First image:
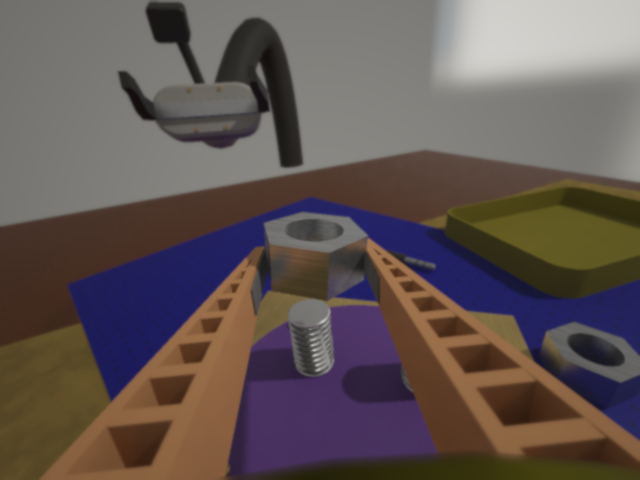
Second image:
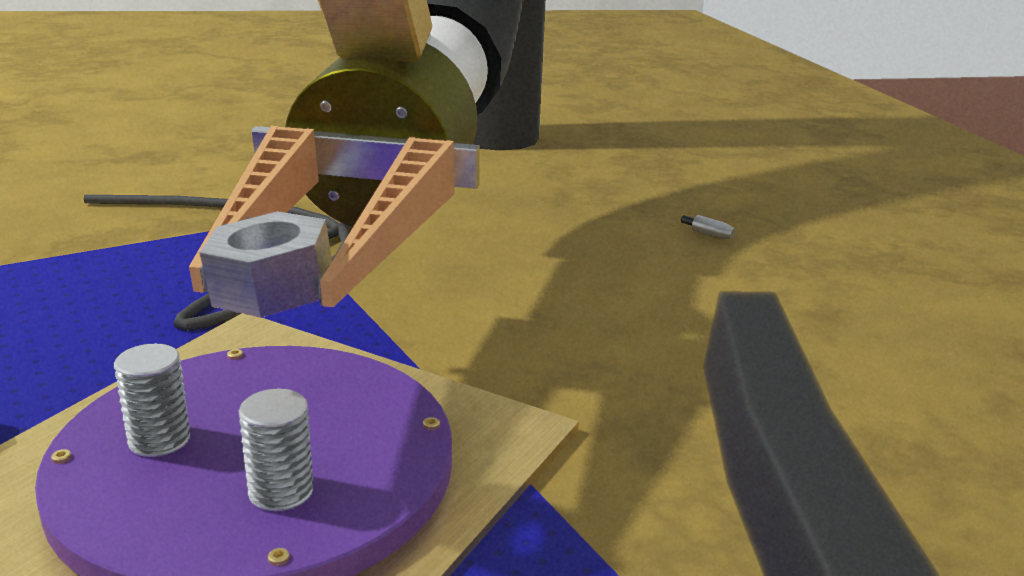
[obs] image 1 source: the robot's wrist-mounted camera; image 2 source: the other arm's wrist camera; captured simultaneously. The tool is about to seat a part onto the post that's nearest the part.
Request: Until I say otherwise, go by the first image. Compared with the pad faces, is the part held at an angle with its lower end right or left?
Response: Left

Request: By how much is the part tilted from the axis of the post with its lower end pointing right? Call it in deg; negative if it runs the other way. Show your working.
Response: Lower end at (313, 272)
20 mm back along its center line: (313, 230)
If it were straight, that would be at (309, 230)
The difference has a component of 4.8 px right
At about 2.44 px/mm, that's 4.8 / 2.44 = 2.0 mm
Its top leans asin(2.0 / 20) = 6° that way, so its lower end points left
So: -6

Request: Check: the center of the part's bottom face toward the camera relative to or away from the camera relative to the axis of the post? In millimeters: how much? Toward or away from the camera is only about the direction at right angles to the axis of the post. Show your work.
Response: The first image: lower end at (313, 272), post at (308, 311)
The second image: lower end at (274, 288), post at (273, 405)
Let g be the gap along the axis, d the offset away from the first image's camera, and s the offset to the right in the first image
s ≈ 4.0 mm
In the first image it looks 16.4 mm out along the axis: 0.78 g + 0.63 d - 0.01 s = 16.4
In the second image it looks 40.3 mm out along the axis: 0.85 g - 0.49 d + 0.22 s = 40.3
Solving: g = 35.8 mm, d = -18.3 mm
So: Toward, 18.3 mm

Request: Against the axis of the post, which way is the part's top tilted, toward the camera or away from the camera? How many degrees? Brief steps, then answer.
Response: Lower end at (313, 272)
20 mm back along its center line: (313, 230)
If it were straight, that would be at (309, 230)
The difference has a component of 0.4 px away from the camera
At about 0.98 px/mm, that's 0.4 / 0.98 = 0.4 mm
Its top leans asin(0.4 / 20) = 1° that way, so its lower end points toward the camera
So: Away, 1°

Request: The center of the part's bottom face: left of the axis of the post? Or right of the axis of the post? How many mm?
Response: Right, 4.0 mm

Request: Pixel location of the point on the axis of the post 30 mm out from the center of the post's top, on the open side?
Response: (303, 264)

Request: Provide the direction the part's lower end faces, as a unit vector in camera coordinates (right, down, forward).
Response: [-0.02, 0.91, 0.41]

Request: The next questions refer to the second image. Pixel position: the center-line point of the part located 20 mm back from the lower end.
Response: (264, 236)

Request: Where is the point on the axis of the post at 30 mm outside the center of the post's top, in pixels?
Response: (266, 329)

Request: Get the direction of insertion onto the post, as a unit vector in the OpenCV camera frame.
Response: [-0.03, 0.90, 0.43]

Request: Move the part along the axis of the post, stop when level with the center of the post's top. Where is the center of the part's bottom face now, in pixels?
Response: (282, 377)

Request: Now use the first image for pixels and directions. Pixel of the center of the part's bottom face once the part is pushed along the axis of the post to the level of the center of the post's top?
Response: (319, 334)

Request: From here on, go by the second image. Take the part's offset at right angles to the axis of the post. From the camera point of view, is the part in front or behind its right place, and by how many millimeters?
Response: Behind, 18.6 mm

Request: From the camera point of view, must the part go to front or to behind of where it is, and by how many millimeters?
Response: To front, 18.6 mm
